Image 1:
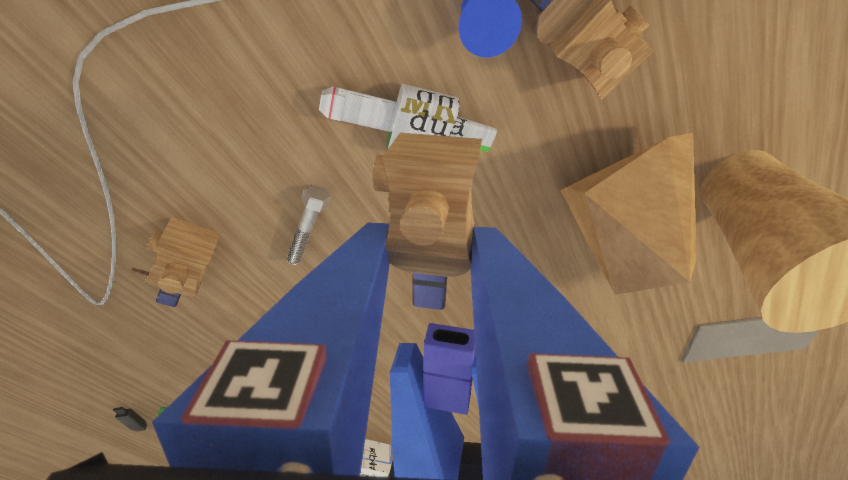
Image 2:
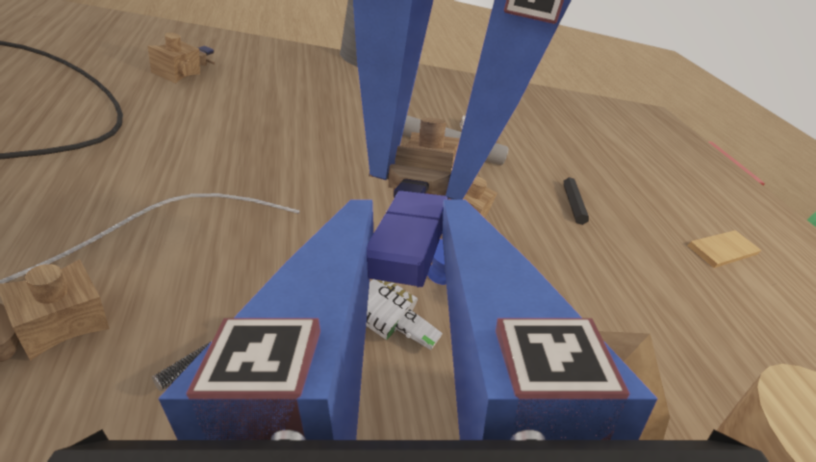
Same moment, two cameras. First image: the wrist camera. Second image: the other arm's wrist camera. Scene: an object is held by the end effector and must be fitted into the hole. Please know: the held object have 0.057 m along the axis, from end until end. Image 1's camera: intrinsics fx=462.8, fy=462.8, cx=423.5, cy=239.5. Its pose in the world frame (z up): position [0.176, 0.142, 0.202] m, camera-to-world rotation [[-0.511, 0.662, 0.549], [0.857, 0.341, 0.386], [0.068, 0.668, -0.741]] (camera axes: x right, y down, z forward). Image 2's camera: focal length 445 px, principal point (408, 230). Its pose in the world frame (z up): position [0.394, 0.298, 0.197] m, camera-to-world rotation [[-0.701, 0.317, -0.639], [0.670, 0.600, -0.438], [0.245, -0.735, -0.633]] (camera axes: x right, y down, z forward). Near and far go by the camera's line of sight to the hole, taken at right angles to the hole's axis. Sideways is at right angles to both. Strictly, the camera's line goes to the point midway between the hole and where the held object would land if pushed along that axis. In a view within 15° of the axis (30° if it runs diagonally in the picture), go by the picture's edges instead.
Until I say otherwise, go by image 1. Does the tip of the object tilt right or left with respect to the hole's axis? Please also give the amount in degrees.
left, 1°
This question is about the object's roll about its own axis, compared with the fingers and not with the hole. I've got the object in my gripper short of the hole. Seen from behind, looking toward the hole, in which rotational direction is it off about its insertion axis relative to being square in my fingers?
Clockwise
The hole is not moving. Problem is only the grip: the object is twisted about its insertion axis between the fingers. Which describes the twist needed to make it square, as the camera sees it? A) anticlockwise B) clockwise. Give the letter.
A
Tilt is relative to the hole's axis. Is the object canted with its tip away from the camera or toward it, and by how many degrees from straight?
Tip toward the camera, 7°
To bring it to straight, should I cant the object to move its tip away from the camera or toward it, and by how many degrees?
Tip away from the camera, 7°
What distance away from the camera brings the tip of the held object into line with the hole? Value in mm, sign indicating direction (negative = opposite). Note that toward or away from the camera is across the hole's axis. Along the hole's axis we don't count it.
-4.3
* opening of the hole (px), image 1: (450, 336)
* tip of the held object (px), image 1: (428, 304)
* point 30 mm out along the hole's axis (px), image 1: (454, 273)
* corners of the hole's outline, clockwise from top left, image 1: (434, 328), (469, 334), (467, 345), (432, 339)
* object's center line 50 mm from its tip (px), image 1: (434, 170)
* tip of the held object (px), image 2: (407, 196)
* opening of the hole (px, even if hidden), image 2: (422, 206)
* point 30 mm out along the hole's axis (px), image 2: (438, 172)
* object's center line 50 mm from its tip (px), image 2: (431, 162)
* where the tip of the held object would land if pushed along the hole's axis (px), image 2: (399, 210)
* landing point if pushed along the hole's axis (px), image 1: (428, 326)
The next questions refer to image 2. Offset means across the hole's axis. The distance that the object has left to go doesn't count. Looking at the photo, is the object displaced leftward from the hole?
Yes
